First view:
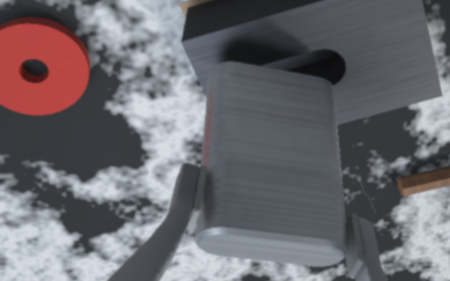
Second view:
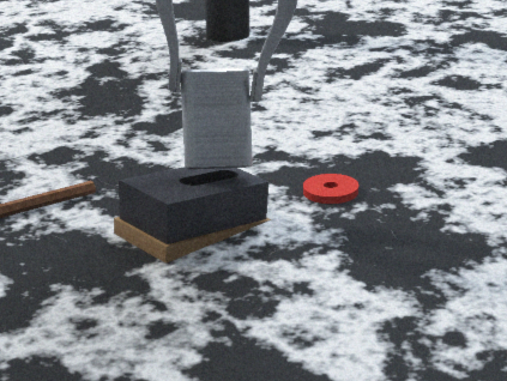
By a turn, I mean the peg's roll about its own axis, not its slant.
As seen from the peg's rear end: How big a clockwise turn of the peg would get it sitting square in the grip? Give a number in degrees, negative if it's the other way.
4
